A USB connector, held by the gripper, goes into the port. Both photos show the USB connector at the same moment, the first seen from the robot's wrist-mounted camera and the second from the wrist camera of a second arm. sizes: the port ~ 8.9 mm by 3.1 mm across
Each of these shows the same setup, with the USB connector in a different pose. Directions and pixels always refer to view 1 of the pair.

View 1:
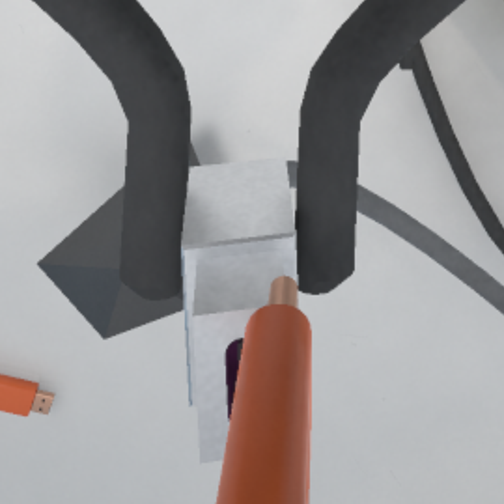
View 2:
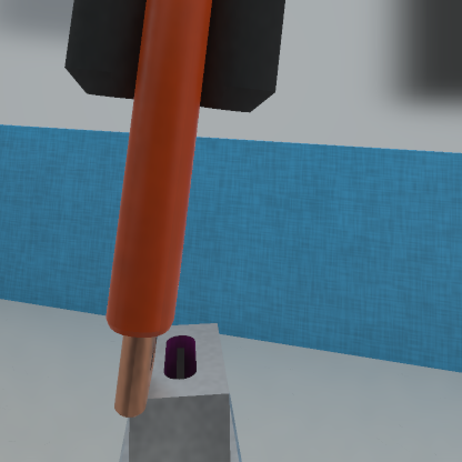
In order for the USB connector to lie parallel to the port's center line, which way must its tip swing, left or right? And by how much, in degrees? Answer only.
Left, 7°

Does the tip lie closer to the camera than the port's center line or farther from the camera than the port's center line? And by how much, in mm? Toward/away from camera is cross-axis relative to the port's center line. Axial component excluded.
Closer, 5.9 mm

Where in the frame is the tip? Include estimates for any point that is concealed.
(283, 320)

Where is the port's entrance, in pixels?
(243, 383)

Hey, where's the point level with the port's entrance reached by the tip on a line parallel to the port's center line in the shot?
(283, 316)

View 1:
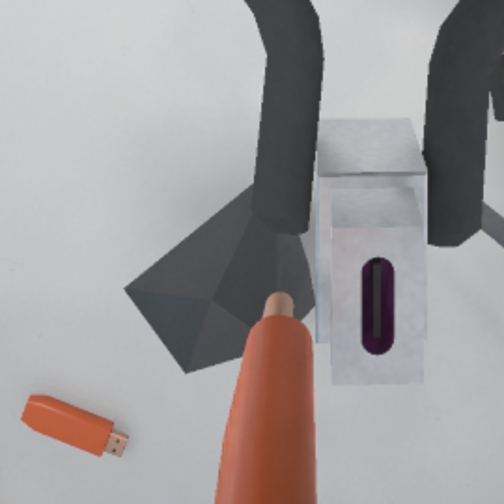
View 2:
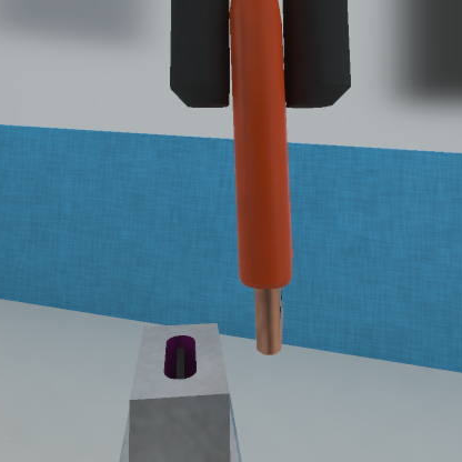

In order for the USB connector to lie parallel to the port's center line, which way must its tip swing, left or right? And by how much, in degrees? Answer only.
Right, 2°

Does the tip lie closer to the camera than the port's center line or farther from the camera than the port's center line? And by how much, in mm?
Farther, 2.3 mm

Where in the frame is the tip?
(271, 337)

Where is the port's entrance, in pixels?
(377, 306)

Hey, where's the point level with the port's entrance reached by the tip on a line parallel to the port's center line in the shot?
(271, 334)

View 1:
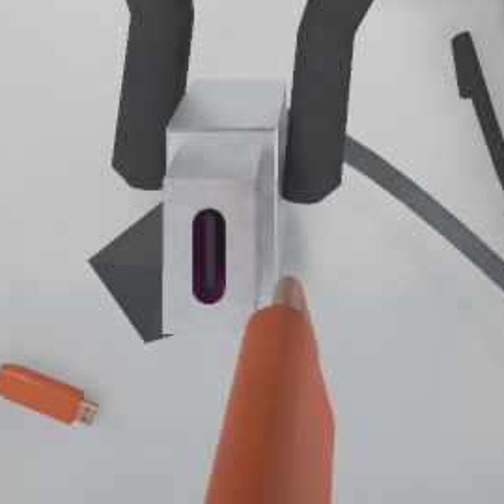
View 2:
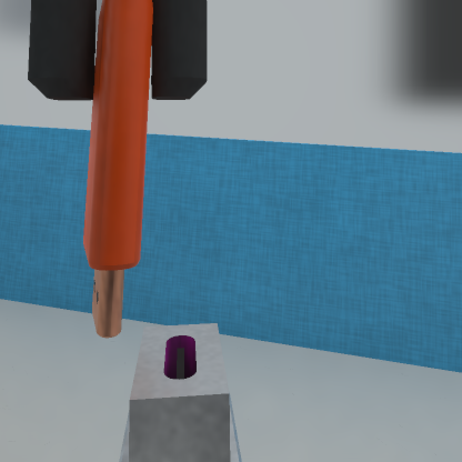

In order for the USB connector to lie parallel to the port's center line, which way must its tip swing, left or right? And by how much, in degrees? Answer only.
Left, 2°

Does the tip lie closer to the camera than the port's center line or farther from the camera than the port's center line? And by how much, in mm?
Farther, 3.5 mm

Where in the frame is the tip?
(297, 319)

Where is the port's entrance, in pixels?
(208, 256)

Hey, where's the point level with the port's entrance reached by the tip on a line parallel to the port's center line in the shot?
(297, 308)

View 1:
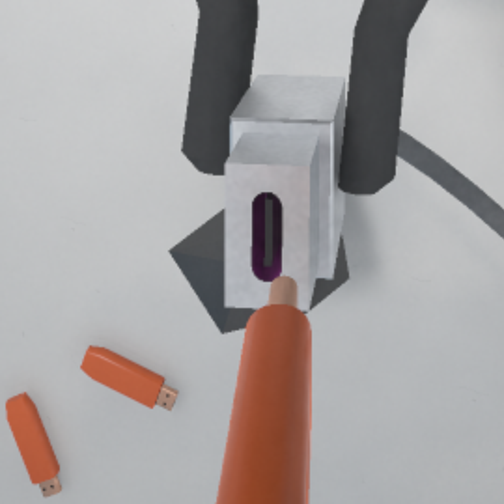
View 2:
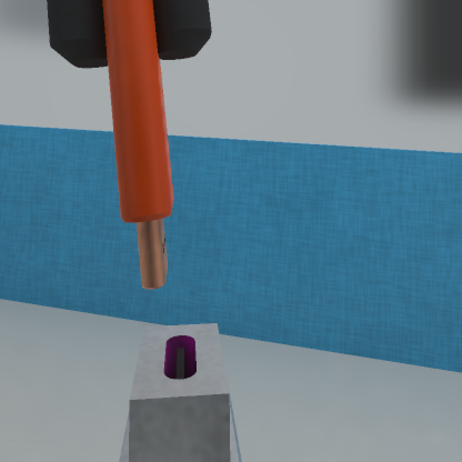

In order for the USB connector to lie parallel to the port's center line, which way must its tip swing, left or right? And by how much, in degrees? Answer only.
Right, 6°

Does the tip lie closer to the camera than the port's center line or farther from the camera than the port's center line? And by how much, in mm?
Farther, 3.1 mm

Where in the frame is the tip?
(283, 320)

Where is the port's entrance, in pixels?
(266, 236)

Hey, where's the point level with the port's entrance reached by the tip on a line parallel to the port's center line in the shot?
(294, 280)

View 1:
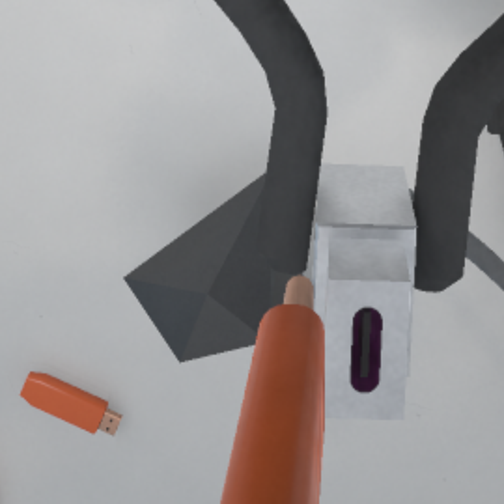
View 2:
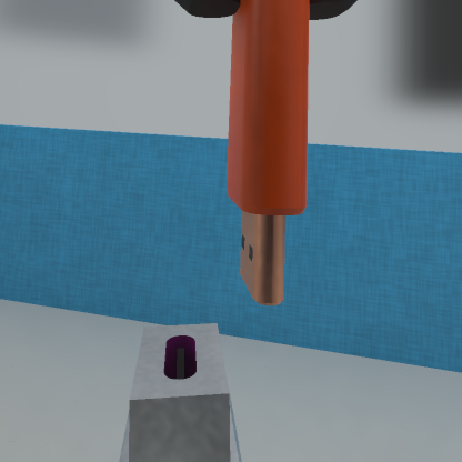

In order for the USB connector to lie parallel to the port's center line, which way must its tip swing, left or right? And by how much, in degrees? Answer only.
Left, 3°

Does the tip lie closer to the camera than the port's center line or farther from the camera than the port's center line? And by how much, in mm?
Closer, 8.9 mm

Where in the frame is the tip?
(299, 319)

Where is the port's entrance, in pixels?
(366, 350)

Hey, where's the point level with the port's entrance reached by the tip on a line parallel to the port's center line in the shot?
(303, 264)
